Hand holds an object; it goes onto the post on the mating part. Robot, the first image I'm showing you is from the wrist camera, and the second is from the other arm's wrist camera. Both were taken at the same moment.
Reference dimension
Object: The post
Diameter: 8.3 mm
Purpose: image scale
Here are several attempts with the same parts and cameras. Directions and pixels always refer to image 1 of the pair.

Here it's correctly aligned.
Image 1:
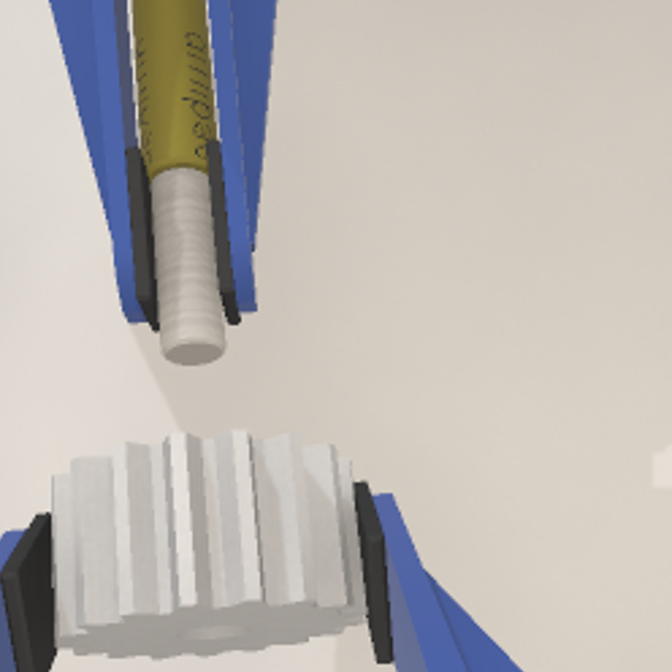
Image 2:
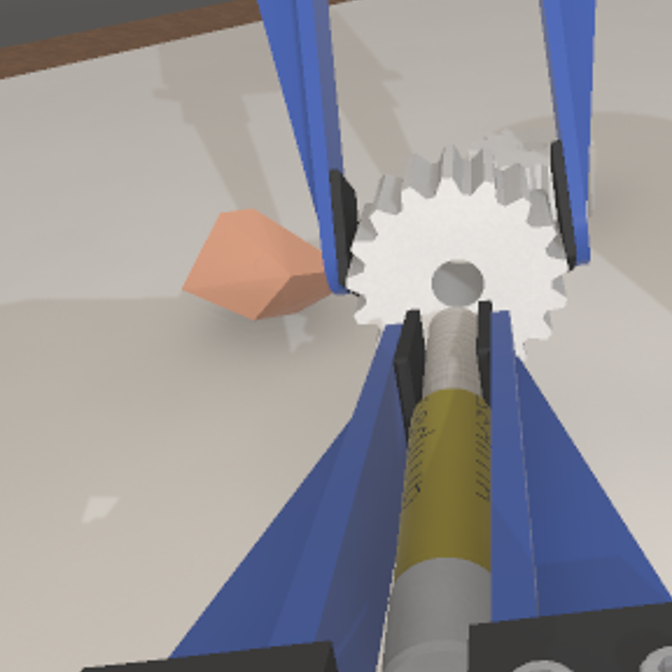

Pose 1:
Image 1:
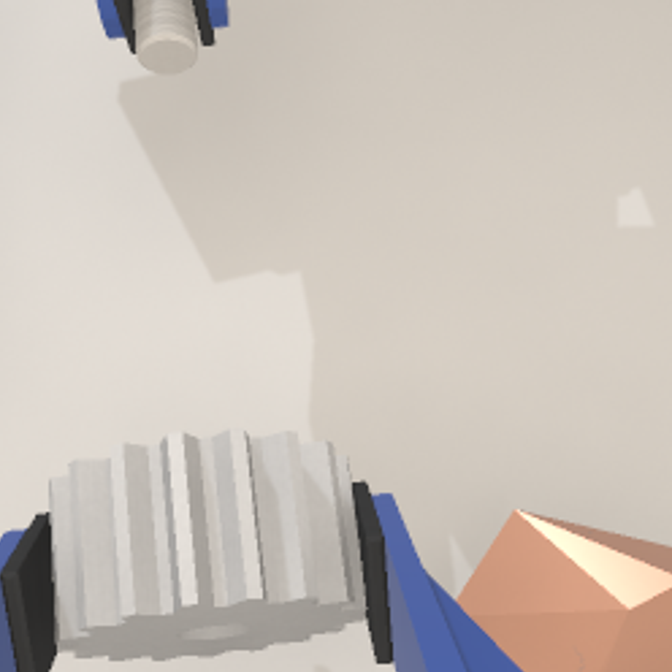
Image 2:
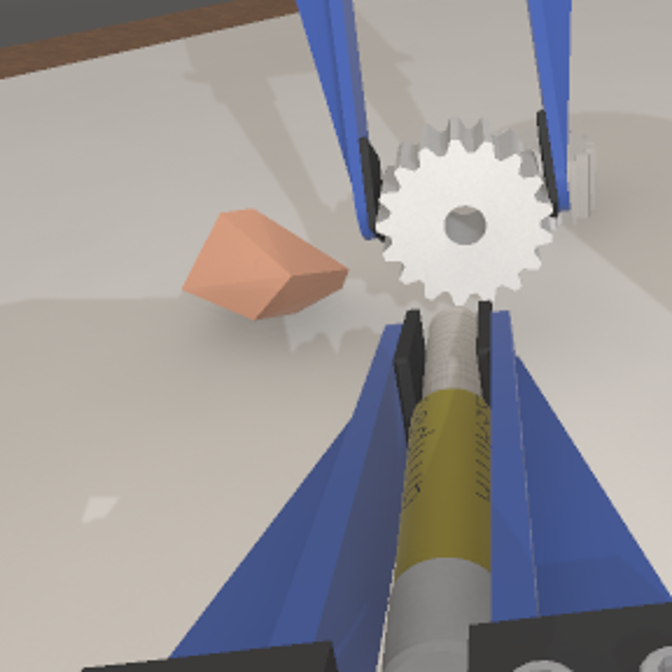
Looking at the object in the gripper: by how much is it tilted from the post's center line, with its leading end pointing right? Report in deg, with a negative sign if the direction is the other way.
-1.3

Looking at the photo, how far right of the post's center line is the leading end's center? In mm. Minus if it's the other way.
0.4

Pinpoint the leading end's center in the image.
(200, 480)

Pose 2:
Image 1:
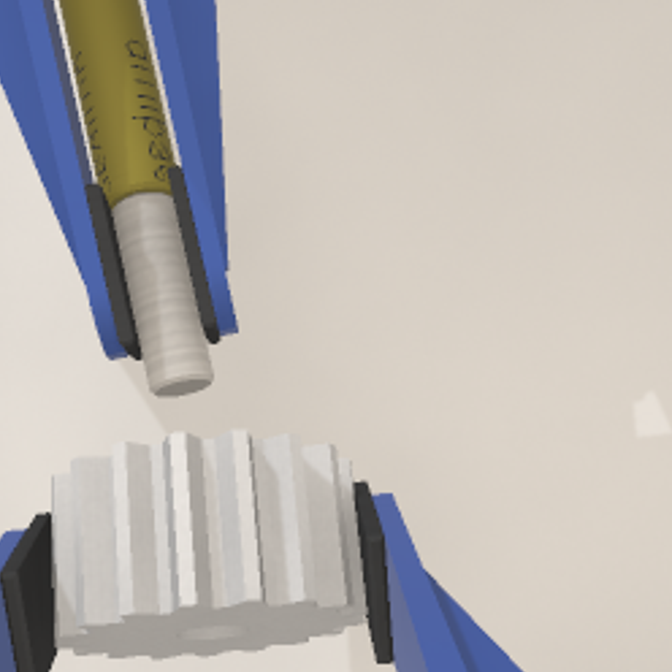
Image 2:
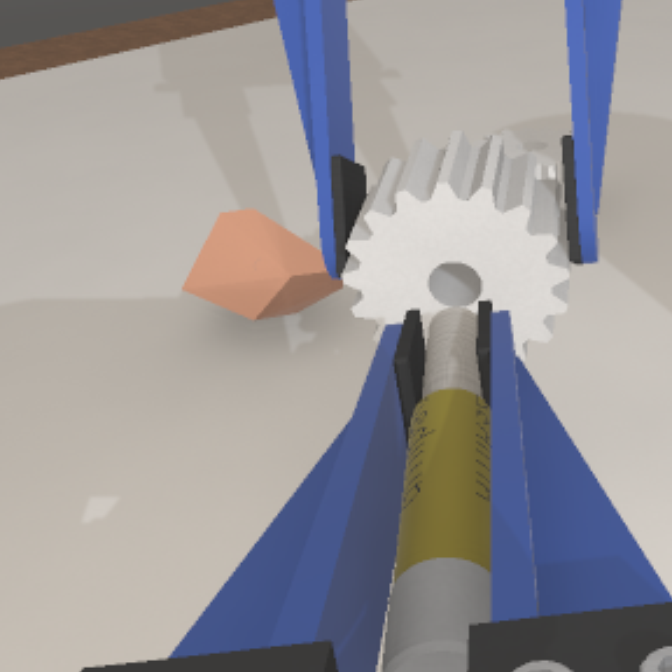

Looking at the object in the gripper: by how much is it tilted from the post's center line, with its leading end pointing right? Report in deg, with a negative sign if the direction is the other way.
7.7

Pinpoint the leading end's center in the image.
(203, 480)

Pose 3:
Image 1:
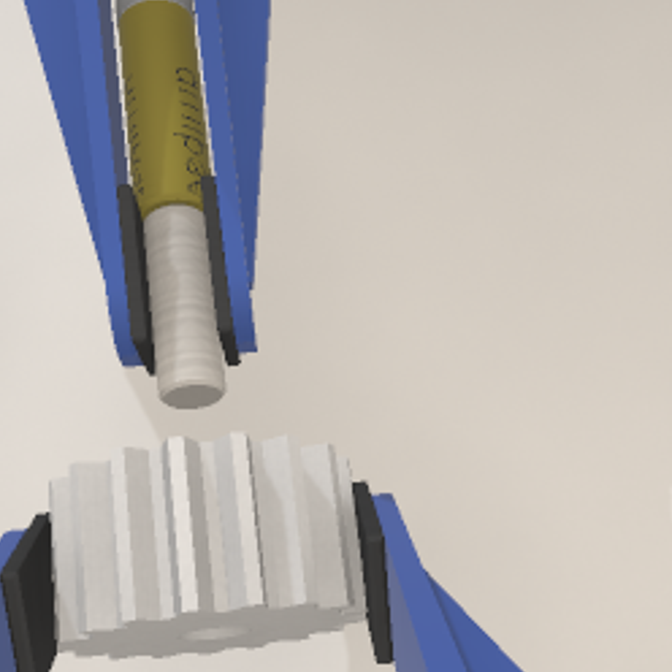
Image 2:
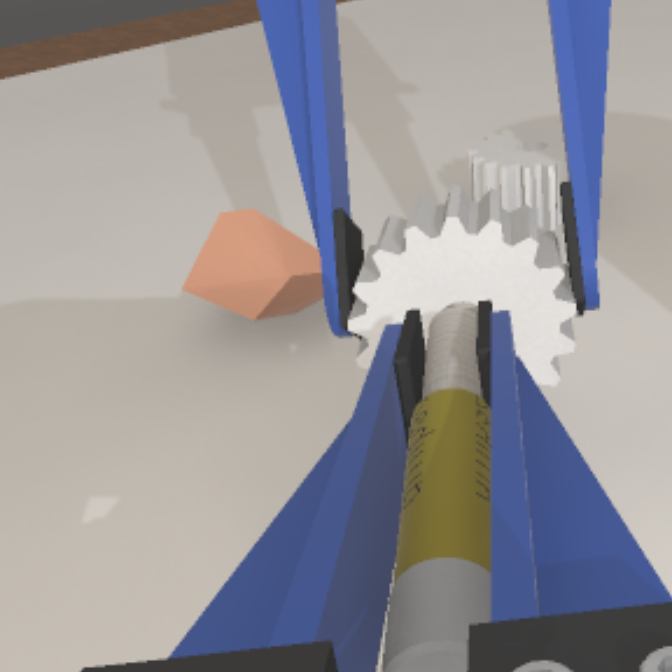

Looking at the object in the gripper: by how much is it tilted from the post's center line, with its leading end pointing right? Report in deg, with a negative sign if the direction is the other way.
0.3

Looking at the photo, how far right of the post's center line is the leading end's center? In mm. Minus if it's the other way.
0.0

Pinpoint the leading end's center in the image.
(201, 480)

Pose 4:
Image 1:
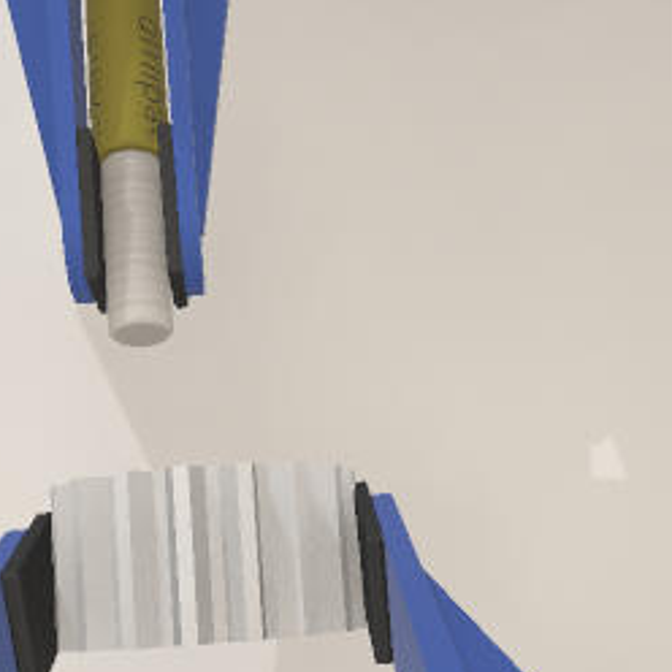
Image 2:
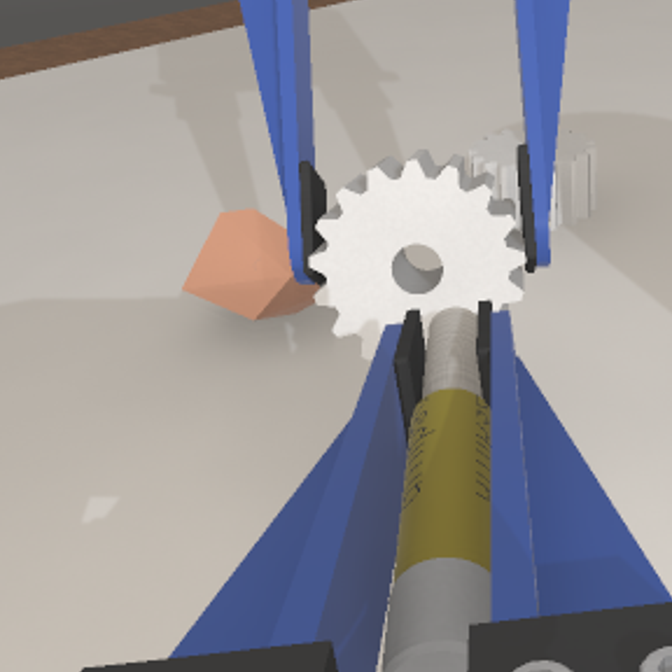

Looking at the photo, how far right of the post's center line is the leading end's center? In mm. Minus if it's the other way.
6.6

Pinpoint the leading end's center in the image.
(204, 481)

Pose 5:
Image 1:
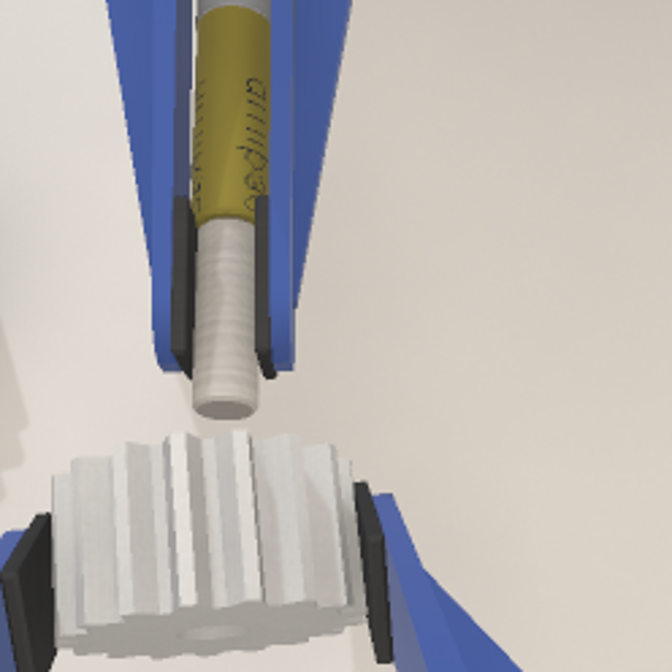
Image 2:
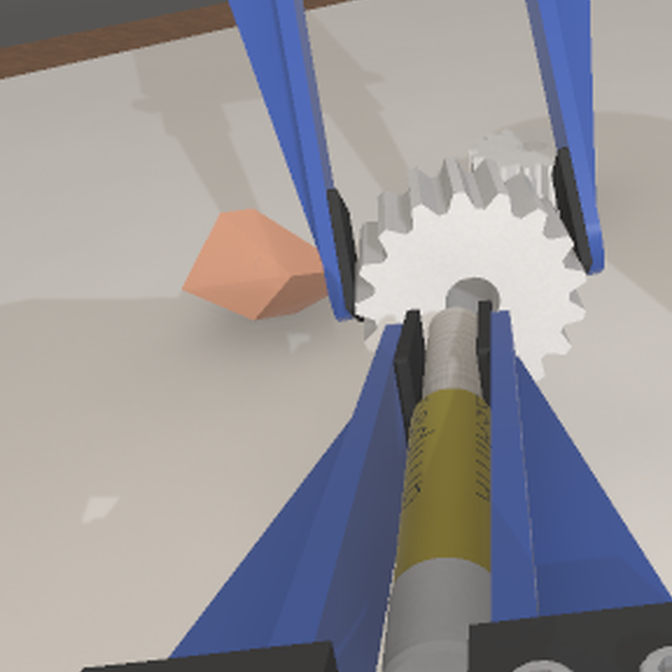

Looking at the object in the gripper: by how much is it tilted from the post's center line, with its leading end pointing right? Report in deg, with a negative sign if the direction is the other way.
-5.6

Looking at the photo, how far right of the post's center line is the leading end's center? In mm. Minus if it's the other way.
-2.5

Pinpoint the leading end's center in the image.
(203, 480)
